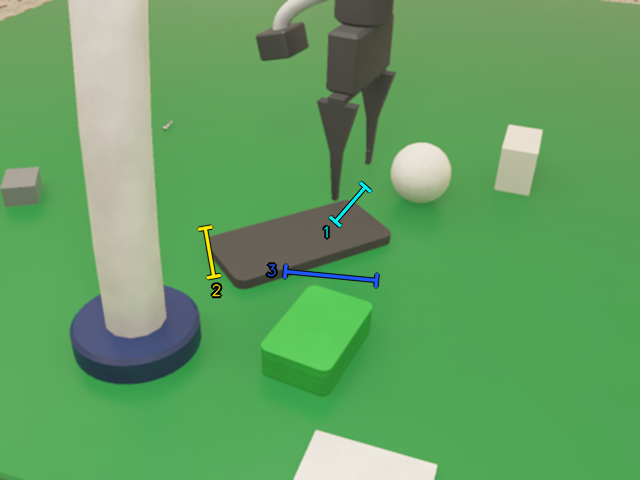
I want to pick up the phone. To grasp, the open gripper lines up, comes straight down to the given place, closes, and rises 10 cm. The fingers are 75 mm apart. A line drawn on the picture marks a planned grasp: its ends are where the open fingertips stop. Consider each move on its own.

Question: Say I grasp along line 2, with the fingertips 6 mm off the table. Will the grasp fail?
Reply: Yes

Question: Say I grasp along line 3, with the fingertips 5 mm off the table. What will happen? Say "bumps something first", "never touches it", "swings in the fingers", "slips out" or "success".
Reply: bumps something first

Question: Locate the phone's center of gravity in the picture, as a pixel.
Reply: [299, 240]
